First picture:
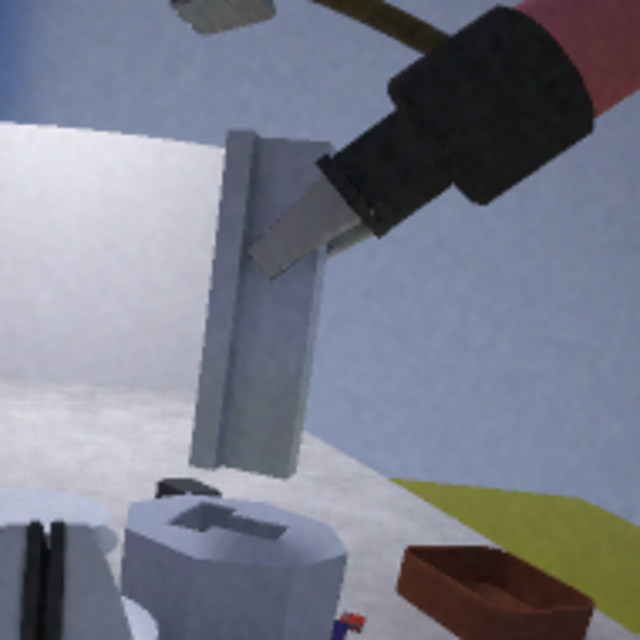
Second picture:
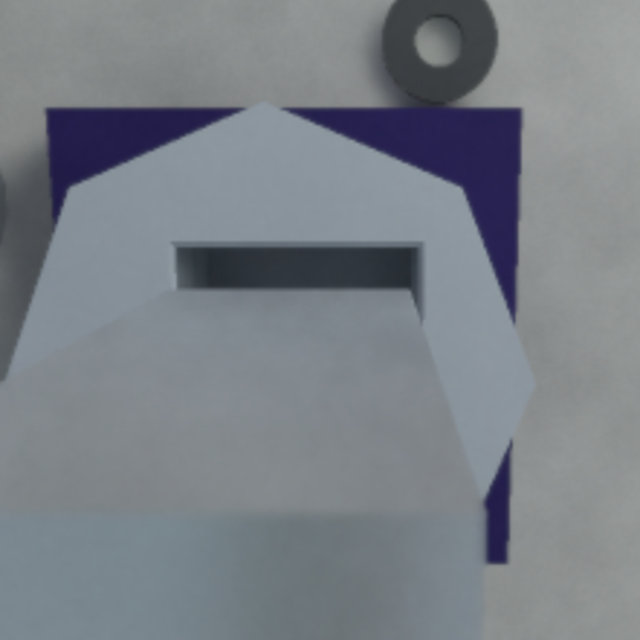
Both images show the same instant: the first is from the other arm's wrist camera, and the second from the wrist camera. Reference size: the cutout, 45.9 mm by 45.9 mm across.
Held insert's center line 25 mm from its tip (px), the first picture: (255,411)
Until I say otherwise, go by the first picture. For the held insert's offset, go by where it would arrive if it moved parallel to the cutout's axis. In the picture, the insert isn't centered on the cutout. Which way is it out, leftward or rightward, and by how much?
Rightward, 3 mm
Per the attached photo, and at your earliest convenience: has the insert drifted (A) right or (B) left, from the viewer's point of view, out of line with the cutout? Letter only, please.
A
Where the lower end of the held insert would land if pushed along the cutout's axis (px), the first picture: (239,523)
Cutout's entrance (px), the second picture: (298,369)
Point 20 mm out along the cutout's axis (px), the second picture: (291,386)
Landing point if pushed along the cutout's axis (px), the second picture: (300,383)
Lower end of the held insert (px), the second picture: (292,407)
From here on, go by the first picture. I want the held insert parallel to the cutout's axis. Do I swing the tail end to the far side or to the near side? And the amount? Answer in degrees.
0°
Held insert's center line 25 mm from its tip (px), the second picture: (281,437)
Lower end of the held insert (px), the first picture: (247,467)
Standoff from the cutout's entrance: 26 mm
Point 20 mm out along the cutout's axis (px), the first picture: (239,479)
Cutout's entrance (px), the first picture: (233,522)
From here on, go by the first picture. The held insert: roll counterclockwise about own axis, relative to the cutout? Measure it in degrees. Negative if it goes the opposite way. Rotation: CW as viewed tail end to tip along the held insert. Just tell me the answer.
0
